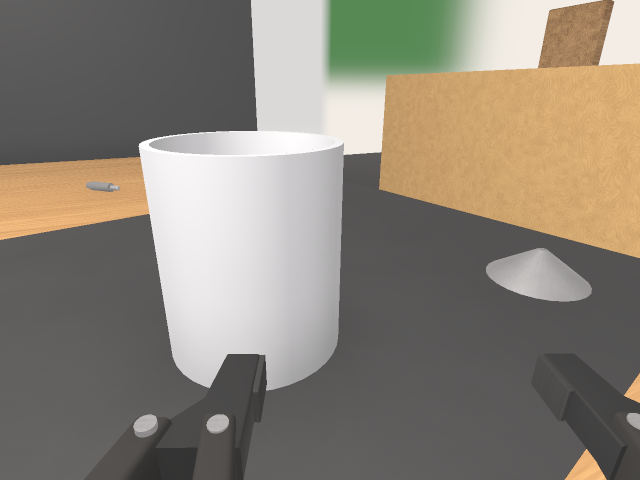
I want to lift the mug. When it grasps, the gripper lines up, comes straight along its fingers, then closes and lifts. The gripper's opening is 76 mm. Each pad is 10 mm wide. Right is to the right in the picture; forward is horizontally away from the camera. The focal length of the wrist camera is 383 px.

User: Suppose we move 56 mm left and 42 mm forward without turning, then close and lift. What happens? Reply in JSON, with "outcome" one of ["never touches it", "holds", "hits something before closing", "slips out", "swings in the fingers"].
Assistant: {"outcome": "slips out"}

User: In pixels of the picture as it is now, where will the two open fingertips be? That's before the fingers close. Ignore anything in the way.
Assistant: (135, 292) and (332, 292)

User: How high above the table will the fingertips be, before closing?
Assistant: 40 mm

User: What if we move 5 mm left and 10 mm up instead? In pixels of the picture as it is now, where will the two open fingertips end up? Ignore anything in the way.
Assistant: (245, 338) and (522, 338)

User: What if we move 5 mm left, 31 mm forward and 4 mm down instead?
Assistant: (263, 320) and (472, 320)
